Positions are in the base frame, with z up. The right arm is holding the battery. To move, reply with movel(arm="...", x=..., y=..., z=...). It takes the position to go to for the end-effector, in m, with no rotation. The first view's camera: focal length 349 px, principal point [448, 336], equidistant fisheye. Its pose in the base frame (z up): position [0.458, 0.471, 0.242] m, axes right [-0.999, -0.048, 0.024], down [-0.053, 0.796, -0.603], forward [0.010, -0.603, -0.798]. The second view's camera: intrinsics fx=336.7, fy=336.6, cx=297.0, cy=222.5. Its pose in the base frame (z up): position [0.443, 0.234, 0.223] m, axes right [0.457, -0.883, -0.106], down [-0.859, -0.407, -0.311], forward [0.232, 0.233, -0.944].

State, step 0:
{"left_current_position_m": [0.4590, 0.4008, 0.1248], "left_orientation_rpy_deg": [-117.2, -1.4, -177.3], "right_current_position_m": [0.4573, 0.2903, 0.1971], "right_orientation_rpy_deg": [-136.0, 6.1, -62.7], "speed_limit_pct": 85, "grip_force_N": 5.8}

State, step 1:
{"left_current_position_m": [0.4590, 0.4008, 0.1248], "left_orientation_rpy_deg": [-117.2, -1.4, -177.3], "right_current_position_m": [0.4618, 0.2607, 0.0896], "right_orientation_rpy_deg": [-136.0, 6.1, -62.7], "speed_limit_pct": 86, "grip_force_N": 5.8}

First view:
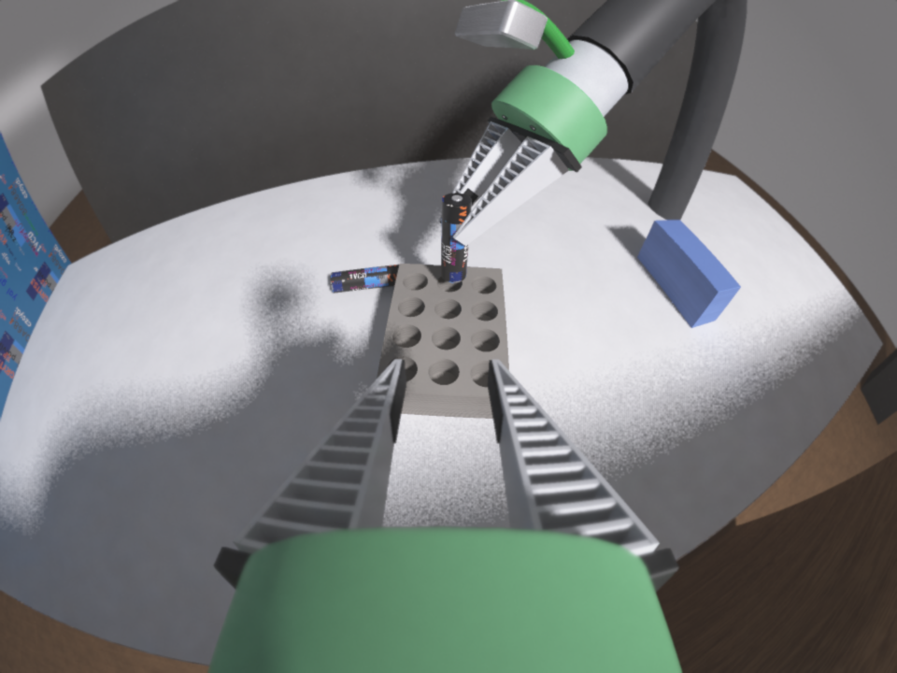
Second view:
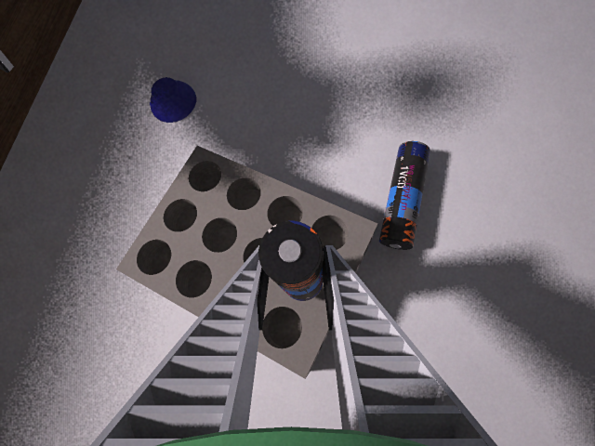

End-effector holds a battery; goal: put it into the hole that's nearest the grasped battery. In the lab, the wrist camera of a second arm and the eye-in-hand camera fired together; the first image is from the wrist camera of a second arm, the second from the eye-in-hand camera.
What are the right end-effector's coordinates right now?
[0.4618, 0.2607, 0.0896]
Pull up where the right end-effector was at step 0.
[0.4573, 0.2903, 0.1971]
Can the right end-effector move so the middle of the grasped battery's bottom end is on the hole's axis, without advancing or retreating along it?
movel(arm="right", x=0.4647, y=0.2608, z=0.0896)
